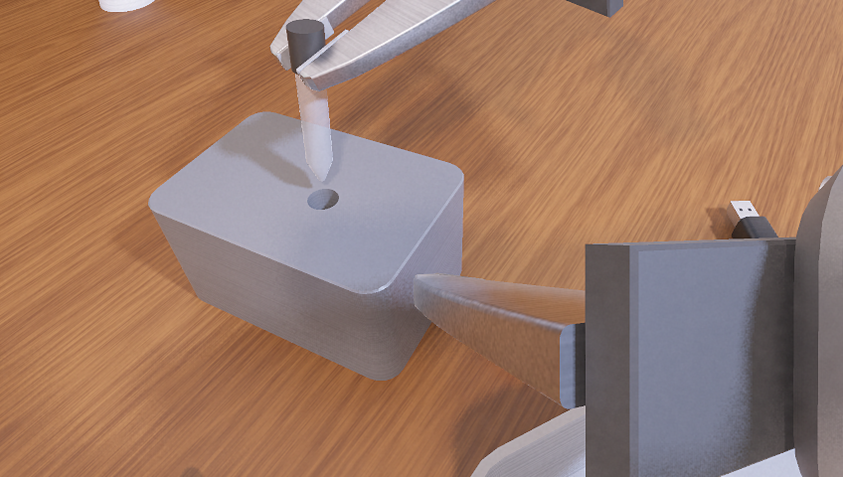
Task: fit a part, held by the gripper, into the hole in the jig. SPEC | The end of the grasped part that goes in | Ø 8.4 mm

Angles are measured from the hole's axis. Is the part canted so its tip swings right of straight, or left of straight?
Left

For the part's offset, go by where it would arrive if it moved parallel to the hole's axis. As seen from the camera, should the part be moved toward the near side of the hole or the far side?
near

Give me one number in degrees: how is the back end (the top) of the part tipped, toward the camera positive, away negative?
-2.3°

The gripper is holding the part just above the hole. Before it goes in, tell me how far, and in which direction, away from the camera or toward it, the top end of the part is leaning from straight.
2.3 degrees, away from the camera
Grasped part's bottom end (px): (321, 179)
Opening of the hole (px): (323, 199)
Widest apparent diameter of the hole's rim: 32 px
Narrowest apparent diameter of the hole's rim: 20 px
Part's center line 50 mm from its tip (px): (305, 26)
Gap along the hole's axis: 6.8 mm
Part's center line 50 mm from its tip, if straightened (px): (289, 31)
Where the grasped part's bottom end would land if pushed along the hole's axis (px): (325, 195)
